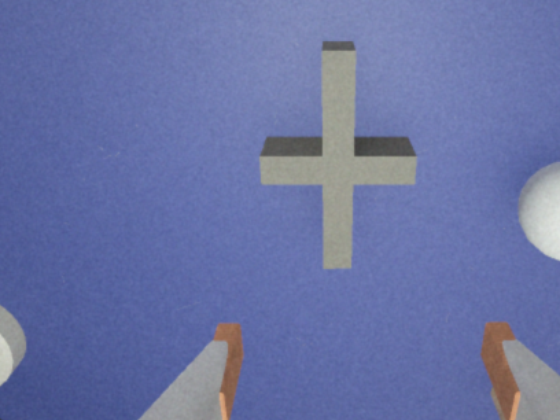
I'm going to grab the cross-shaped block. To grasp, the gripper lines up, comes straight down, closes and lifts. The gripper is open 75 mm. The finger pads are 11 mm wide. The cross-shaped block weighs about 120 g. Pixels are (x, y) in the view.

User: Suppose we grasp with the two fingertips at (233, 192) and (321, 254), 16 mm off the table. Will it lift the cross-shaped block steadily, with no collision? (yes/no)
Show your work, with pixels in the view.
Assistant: Way in: a finger hits the cross-shaped block at (328, 264).
Answer: no
